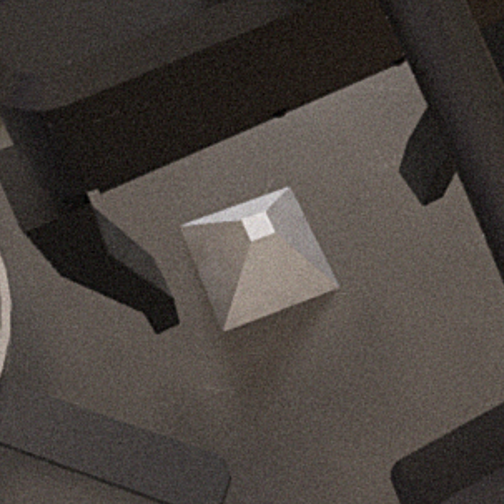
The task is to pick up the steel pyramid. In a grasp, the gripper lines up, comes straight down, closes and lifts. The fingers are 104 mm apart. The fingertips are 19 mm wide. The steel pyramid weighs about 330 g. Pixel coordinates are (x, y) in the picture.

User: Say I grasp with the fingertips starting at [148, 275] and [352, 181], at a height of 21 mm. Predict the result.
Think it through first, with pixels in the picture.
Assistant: Way in: clear.
The fingers overlap it by 10 mm from their tips.
They meet a corner or a slope.
That's too steep for friction to hold.
Answer: It slips out of the fingers as they lift.
